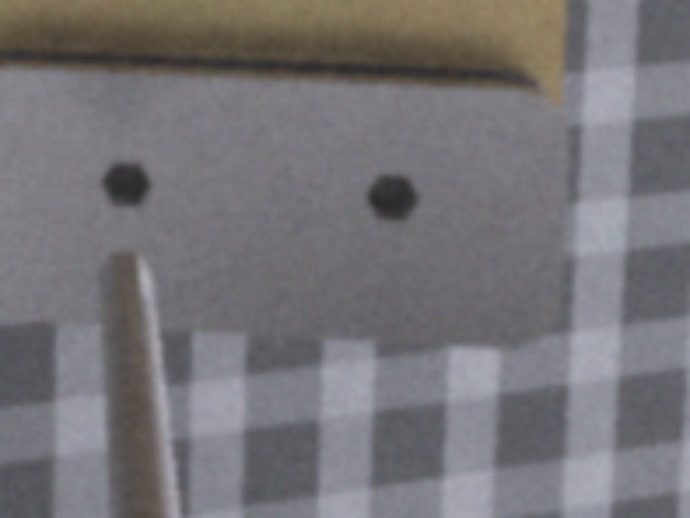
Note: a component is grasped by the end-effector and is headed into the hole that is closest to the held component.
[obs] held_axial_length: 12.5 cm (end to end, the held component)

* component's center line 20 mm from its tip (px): x=132, y=366
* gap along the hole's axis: 21 mm
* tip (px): x=124, y=272
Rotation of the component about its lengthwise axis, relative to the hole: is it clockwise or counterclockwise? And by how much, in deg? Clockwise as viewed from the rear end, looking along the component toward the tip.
0°
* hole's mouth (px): x=126, y=184
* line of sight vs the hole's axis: 24°
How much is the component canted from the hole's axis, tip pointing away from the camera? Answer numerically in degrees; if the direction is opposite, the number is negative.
+5
